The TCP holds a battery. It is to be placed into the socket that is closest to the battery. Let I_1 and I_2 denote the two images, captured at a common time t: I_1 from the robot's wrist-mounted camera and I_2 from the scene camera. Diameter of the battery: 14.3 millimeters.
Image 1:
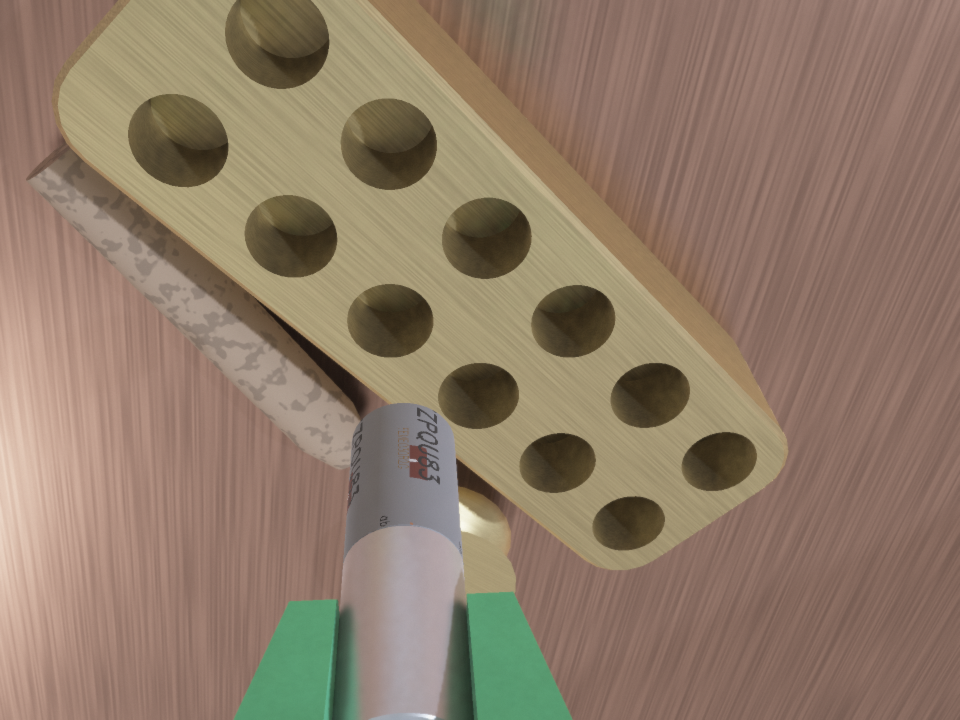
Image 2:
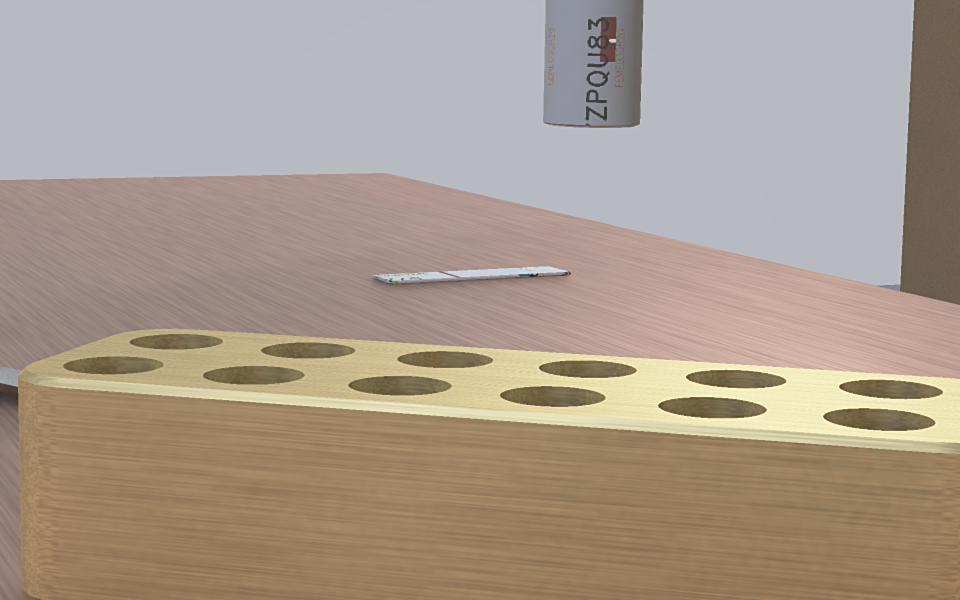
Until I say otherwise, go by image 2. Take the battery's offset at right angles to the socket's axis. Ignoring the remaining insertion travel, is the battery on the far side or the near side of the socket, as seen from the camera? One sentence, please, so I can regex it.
It is on the near side.
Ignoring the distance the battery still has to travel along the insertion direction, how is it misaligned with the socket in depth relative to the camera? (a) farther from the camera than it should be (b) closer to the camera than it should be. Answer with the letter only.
b
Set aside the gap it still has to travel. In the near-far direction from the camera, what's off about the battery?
It's too near the camera.
